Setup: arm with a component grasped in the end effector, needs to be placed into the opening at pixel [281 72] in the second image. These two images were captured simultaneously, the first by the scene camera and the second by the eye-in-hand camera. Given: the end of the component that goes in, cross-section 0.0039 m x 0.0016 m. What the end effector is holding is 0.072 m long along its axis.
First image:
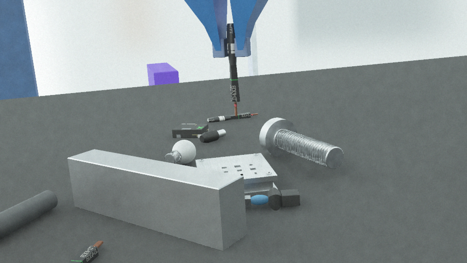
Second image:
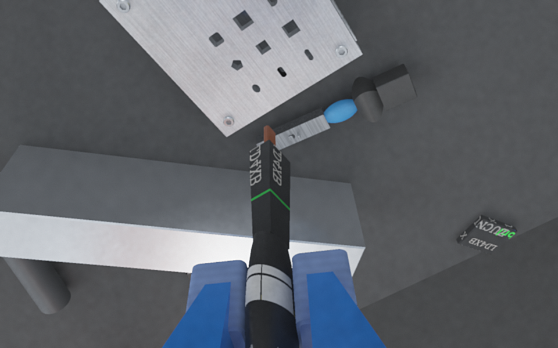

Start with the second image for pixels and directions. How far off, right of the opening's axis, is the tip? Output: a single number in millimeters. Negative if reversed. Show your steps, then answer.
Tip at (269, 130), opening at (281, 72)
Gap along the axis ≈ 47.1 mm
Pushed straight in, it lands at (267, 54)
Its miss has a component of 13.3 px left
Scale that way ≈ 2.83 px/mm
Offset = 13.3 / 2.83 = 4.7 mm
Answer: -4.7

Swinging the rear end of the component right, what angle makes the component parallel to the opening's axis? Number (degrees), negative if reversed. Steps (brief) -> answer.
Tip at (269, 130)
50 mm back along its center line: (271, 283)
If it were straight, that would be at (273, 284)
The difference has a component of 1.5 px left
At about 5.49 px/mm, that's 1.5 / 5.49 = 0.3 mm
Its rear end leans asin(0.3 / 50) = 0° that way
Answer: 0

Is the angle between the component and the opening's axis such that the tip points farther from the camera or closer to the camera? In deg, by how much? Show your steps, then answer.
If it were straight, the component would be seen about 34° from end-on
It's seen about 34° from end-on
Its rear end leans 34 - 34 = 0°
Answer: 0°

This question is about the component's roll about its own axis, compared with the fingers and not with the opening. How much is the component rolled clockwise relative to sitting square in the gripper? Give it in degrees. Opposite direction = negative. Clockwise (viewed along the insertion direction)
-29

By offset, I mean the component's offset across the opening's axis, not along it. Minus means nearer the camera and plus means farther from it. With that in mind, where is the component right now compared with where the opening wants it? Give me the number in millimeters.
-6.8 mm

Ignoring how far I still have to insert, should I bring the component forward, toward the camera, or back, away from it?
I should bring it back.
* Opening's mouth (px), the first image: (241, 174)
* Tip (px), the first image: (236, 115)
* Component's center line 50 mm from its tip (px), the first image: (232, 52)
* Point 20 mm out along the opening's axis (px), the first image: (240, 151)
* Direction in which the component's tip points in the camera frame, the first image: [0.06, 0.97, 0.23]
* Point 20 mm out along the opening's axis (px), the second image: (284, 100)
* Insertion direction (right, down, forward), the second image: [-0.03, -0.64, 0.77]
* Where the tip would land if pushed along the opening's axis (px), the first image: (239, 171)

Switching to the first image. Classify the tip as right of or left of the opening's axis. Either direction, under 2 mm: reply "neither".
neither

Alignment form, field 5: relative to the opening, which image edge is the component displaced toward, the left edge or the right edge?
Left edge
